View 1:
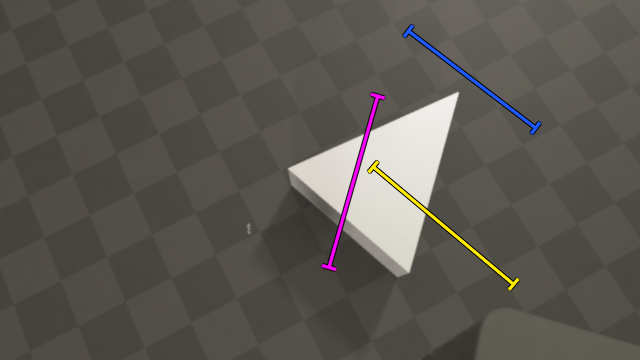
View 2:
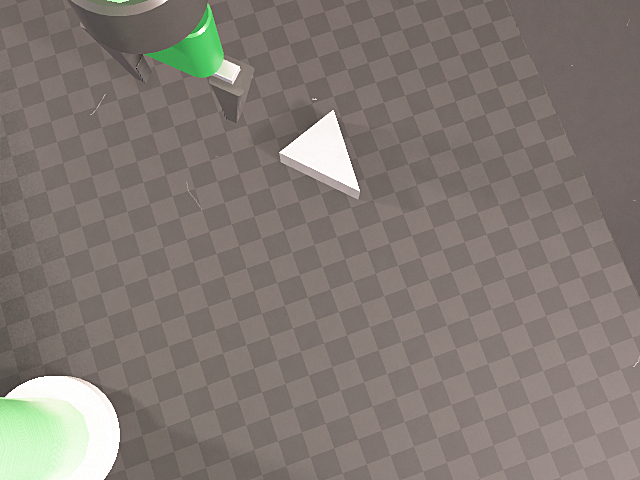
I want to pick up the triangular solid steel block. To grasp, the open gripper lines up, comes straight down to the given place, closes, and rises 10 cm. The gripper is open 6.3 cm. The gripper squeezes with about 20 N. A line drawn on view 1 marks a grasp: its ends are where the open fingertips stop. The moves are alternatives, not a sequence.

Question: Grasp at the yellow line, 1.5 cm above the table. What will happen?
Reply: A finger hits the triangular solid steel block on the way in.

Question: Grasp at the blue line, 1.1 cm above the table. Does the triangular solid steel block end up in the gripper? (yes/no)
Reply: no
